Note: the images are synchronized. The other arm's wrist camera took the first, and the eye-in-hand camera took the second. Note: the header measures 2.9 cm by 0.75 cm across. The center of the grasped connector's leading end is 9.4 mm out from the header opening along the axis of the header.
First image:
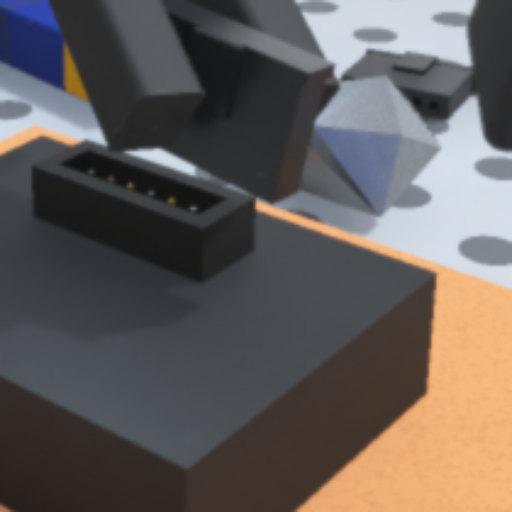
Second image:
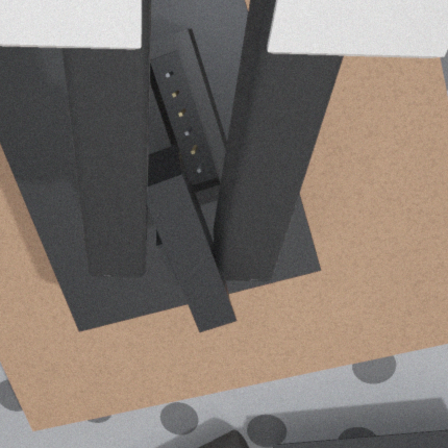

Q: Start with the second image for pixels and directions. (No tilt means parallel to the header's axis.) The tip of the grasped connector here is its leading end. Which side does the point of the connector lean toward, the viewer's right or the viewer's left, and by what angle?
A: The viewer's left, 9°
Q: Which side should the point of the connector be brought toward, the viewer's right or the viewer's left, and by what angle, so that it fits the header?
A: The viewer's right, 9°
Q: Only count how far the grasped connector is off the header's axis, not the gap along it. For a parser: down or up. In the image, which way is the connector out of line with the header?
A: down
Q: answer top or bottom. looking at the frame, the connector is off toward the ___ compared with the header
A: bottom
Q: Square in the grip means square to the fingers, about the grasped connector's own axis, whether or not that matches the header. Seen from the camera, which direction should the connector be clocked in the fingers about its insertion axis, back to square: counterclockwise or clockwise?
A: clockwise
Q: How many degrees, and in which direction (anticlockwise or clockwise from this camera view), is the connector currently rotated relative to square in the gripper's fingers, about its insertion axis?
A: 22°, anticlockwise
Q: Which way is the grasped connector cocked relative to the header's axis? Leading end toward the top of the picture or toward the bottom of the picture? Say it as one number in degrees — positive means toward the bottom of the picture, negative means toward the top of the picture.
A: -6
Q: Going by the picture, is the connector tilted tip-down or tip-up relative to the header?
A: tip-up
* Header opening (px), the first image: (140, 180)
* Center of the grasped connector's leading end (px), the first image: (206, 161)
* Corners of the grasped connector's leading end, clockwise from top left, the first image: (120, 130), (147, 121), (297, 194), (272, 206)
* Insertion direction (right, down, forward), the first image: [0.01, 0.93, 0.37]
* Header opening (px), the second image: (182, 125)
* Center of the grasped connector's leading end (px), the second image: (185, 212)
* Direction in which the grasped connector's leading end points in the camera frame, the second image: [0.00, -0.43, 0.90]
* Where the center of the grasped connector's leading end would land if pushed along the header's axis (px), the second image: (189, 200)
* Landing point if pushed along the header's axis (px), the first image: (206, 217)
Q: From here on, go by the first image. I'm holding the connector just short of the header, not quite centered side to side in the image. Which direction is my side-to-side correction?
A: Leftward.
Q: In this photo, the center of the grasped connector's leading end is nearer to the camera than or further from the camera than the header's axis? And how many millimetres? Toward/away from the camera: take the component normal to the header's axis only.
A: Nearer, 13 mm
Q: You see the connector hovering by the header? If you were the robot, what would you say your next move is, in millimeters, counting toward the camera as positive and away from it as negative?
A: -13 mm
